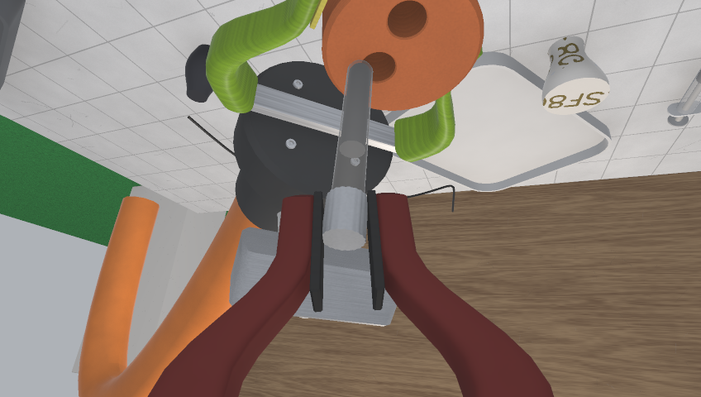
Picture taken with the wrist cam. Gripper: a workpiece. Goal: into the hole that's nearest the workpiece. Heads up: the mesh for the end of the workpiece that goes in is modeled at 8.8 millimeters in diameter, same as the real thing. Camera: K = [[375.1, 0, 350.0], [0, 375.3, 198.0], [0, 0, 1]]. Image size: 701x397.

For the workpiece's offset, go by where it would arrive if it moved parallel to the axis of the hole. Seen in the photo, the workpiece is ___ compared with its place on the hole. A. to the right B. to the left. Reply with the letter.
B

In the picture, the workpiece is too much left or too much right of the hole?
Too much left

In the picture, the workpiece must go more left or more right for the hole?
More right

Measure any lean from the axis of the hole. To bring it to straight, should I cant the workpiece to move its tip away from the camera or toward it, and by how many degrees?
Tip toward the camera, 2°

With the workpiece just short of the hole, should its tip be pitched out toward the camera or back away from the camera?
Out toward the camera

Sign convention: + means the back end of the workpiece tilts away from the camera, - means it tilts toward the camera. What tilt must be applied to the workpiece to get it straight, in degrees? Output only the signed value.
+2

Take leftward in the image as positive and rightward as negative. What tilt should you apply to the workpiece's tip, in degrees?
6°

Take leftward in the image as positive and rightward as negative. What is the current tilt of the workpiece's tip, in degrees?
-6°

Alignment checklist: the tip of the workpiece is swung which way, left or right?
right
